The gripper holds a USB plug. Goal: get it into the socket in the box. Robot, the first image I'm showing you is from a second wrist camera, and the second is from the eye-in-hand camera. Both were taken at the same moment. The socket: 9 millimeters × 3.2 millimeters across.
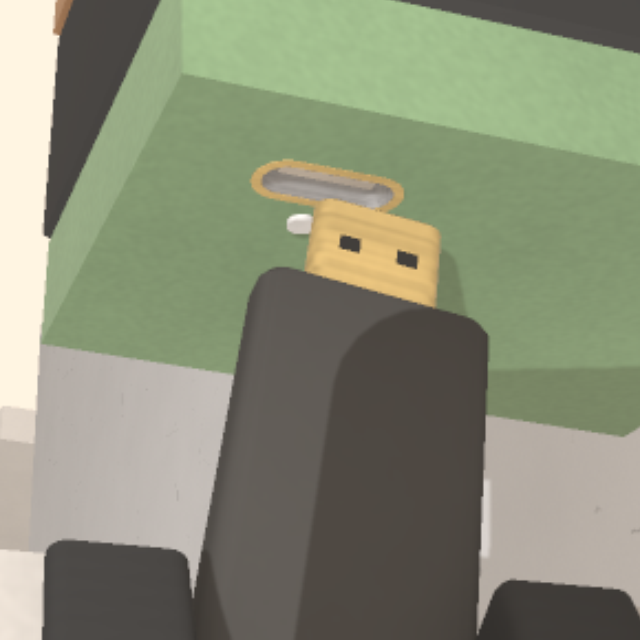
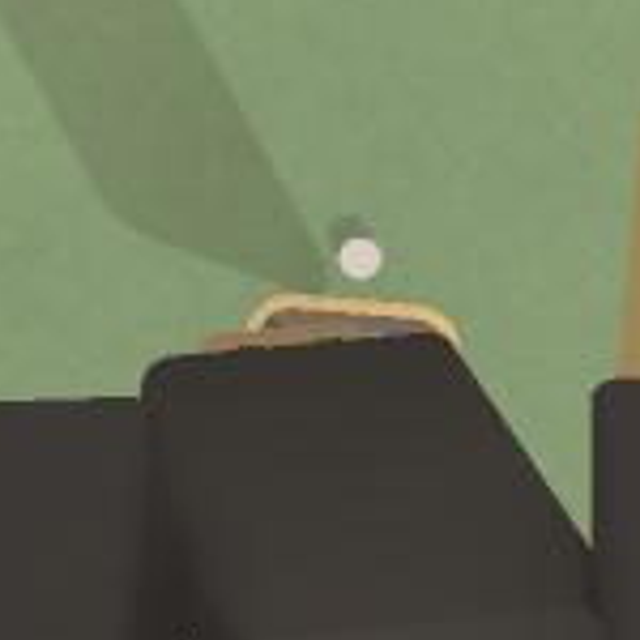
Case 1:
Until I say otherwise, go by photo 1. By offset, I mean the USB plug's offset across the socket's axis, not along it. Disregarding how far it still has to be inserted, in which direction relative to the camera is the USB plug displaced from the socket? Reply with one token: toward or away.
away
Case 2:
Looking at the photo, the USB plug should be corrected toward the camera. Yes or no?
Yes
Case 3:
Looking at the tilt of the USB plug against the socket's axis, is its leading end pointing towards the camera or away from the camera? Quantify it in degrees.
5 degrees away
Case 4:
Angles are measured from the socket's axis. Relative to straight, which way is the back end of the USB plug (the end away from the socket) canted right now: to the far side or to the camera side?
Camera side
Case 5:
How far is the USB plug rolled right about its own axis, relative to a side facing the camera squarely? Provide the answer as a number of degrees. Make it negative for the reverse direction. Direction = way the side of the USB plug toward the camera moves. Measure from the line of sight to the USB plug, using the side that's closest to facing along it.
14
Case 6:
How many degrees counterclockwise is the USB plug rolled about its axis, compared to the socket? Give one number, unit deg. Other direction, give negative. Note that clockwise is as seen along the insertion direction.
8
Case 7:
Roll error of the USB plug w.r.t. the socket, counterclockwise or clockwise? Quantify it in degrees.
8 degrees counterclockwise
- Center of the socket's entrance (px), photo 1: (327, 188)
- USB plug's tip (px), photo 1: (377, 219)
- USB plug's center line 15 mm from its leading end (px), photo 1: (353, 429)
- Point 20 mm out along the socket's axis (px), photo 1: (353, 488)
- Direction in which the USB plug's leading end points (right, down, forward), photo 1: [0.25, -0.75, 0.61]
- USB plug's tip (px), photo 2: (281, 351)
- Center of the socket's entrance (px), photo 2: (352, 345)
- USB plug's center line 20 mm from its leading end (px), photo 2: (344, 492)
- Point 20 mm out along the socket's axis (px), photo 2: (329, 481)
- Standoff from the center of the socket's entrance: 2 mm
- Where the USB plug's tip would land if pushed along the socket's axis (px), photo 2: (284, 340)
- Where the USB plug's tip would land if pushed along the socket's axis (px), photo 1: (374, 196)
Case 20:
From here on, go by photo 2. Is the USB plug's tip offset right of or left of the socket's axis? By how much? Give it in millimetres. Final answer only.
3 mm left
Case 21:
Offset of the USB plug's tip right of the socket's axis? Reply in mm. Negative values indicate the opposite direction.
-3
